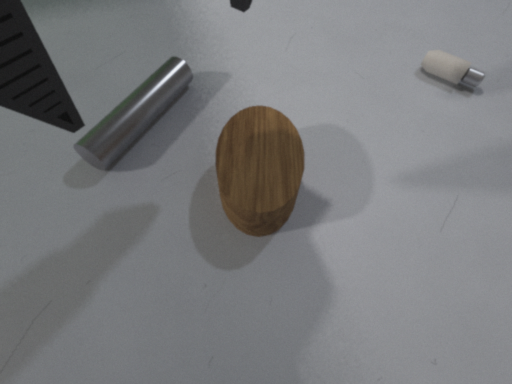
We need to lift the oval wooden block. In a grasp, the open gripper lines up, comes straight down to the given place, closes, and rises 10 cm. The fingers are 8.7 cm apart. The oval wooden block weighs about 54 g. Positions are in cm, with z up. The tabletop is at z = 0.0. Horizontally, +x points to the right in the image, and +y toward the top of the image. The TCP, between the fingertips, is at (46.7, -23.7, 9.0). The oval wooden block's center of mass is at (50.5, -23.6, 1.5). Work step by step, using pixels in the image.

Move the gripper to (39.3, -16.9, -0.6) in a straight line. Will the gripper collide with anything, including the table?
Path of the gripper's tip: (170, 56) to (112, 111)
Height above the table: 9.0 cm to -0.6 cm
After 9.7 cm, a finger hits the steel rod at (170, 63).
Answer: Yes.
